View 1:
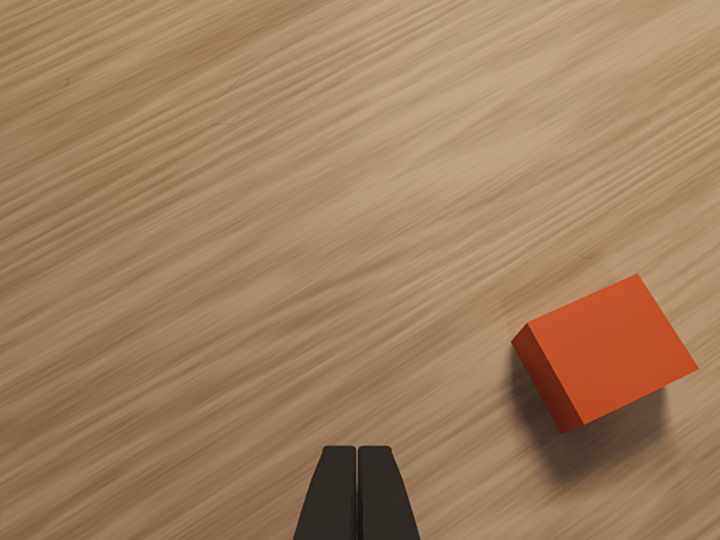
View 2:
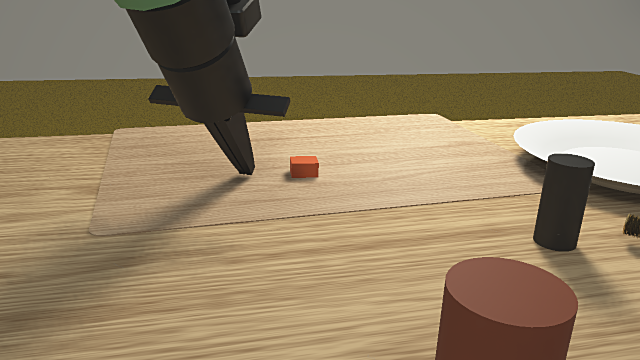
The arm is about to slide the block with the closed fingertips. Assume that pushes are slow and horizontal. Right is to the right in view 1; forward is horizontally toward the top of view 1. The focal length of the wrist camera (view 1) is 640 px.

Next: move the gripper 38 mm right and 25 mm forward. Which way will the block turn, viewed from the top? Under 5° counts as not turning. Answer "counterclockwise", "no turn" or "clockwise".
clockwise
